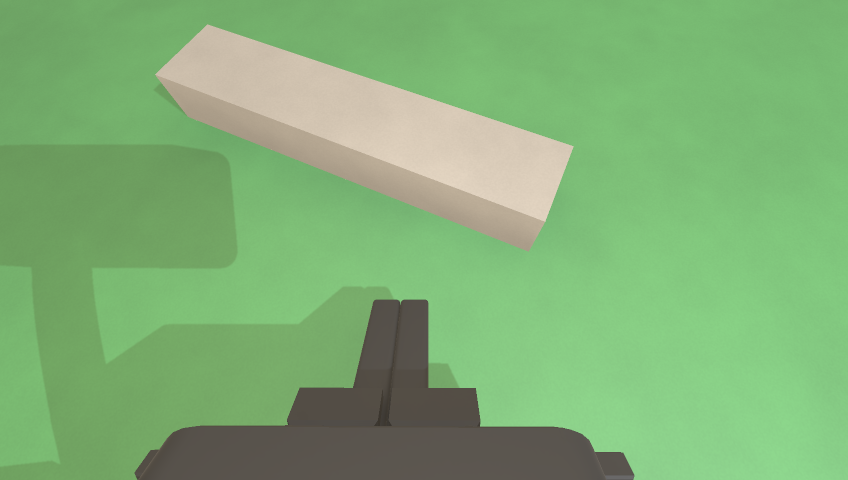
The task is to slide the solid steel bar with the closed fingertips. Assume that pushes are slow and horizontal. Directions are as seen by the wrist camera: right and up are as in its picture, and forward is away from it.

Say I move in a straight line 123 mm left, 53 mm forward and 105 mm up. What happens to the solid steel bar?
It slides along with almost no turn.

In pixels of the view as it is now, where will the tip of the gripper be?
[150, 79]

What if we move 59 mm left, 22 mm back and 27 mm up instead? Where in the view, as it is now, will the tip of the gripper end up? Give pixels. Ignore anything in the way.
[190, 243]

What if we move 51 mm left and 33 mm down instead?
[253, 419]

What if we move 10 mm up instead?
[401, 293]

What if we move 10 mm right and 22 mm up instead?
[431, 258]

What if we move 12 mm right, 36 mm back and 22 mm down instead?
[440, 439]

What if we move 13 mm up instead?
[401, 284]
